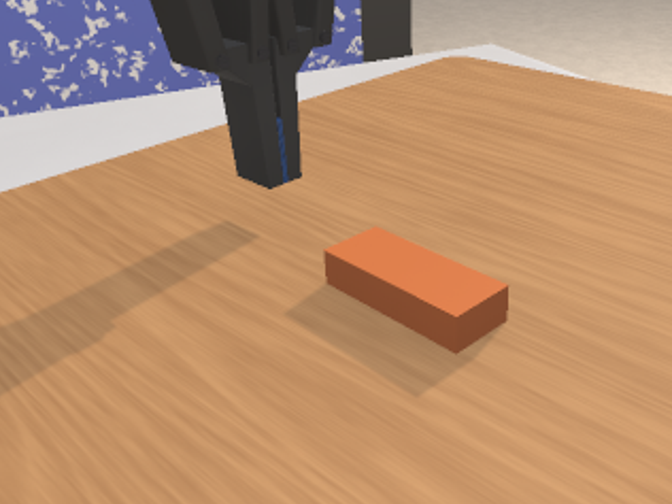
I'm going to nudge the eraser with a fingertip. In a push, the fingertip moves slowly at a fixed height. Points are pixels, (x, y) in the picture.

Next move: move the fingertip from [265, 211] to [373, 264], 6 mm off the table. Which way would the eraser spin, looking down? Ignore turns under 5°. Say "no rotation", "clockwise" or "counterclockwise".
no rotation
